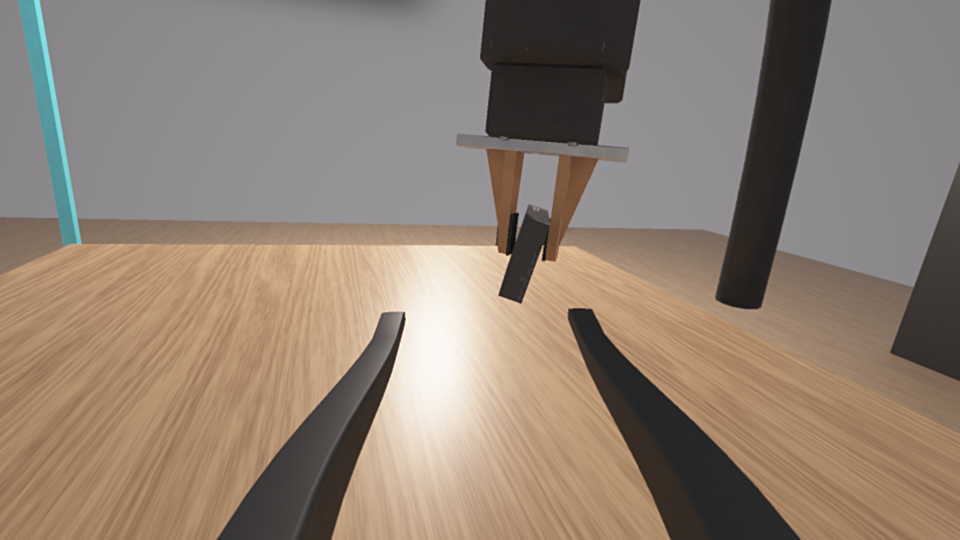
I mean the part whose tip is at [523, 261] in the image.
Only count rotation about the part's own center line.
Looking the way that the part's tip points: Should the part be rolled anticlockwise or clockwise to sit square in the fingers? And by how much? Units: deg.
12 deg clockwise
